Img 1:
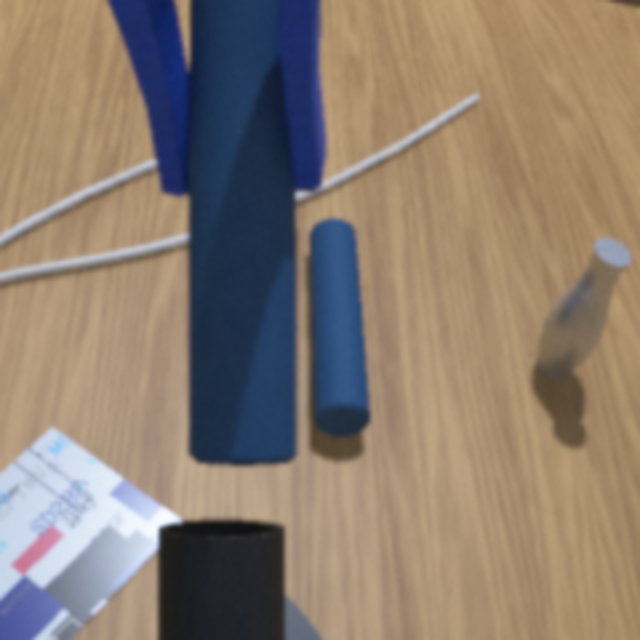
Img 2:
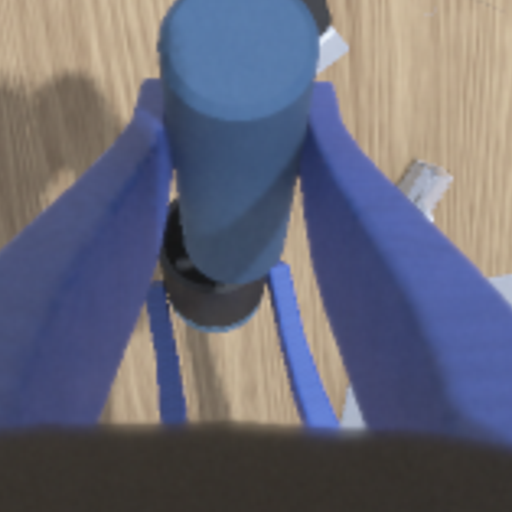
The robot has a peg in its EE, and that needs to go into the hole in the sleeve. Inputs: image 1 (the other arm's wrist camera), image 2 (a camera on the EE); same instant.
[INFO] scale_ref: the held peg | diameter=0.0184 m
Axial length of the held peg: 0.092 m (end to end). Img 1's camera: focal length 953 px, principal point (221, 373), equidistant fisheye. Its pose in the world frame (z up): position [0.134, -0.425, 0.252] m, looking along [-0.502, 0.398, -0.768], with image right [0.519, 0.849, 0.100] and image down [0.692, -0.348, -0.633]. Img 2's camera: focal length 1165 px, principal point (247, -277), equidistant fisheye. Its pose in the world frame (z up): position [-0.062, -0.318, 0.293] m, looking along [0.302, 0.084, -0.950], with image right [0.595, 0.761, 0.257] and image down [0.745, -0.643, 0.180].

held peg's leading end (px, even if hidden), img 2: (234, 237)
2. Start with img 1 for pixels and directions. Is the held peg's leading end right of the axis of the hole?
yes
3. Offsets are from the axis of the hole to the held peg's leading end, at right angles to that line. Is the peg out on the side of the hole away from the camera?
No
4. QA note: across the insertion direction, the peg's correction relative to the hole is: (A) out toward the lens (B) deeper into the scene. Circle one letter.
B
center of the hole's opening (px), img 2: (212, 238)
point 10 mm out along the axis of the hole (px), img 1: (221, 470)
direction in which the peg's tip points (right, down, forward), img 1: [0.00, 1.00, -0.01]
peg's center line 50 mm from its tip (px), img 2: (236, 155)
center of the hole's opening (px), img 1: (221, 527)
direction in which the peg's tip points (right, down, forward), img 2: [-0.01, 0.63, 0.77]
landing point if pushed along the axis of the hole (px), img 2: (234, 252)
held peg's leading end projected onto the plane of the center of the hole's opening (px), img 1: (242, 530)
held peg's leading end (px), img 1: (242, 462)
